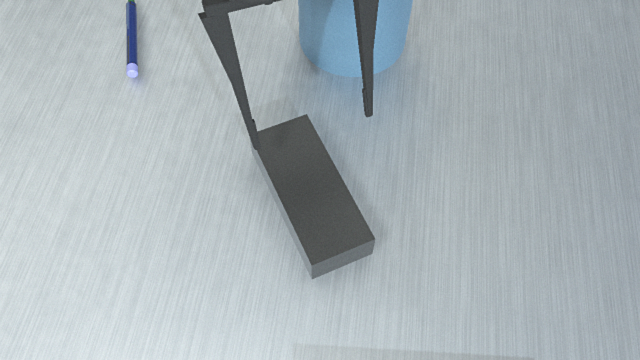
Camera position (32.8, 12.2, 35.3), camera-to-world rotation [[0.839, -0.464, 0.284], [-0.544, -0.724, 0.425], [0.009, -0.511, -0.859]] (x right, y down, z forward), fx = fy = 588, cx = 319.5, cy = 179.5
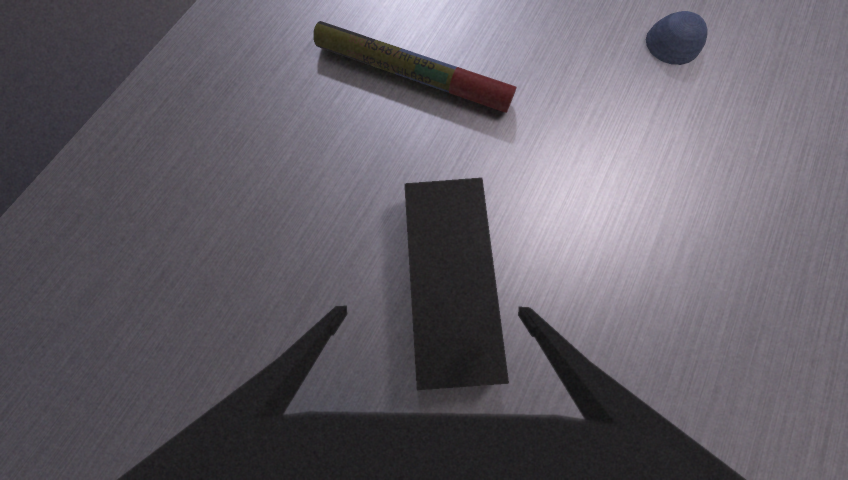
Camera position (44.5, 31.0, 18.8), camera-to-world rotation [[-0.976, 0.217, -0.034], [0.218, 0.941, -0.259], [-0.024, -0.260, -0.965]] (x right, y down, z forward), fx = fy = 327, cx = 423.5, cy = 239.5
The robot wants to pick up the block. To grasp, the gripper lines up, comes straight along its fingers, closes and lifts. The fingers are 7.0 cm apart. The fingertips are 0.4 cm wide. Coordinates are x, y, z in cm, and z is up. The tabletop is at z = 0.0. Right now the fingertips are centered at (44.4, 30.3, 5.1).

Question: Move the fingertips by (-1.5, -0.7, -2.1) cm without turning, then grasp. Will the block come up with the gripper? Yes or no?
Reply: No

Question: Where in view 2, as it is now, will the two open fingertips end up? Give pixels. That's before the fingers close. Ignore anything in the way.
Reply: (387, 290) and (533, 291)

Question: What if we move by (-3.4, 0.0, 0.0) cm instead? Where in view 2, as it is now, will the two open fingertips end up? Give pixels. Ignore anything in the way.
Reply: (428, 291) and (599, 292)

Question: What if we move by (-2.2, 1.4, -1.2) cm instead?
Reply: (407, 332) and (568, 333)
